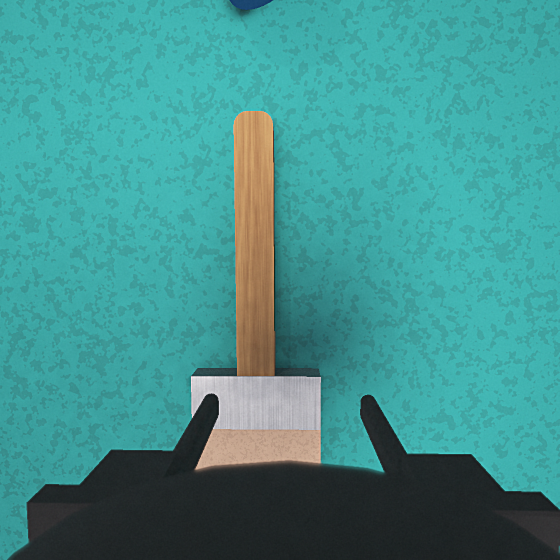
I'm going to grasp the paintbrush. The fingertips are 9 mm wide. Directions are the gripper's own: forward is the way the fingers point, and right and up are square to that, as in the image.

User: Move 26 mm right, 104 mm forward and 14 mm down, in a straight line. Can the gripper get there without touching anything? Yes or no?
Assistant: No

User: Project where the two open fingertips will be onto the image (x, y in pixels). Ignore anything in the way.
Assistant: (292, 359) and (369, 359)

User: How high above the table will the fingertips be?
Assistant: -39 mm

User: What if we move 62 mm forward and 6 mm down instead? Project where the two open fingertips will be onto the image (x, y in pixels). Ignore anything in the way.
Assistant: (242, 367) and (336, 367)

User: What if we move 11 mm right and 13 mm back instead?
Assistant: (248, 424) and (407, 426)
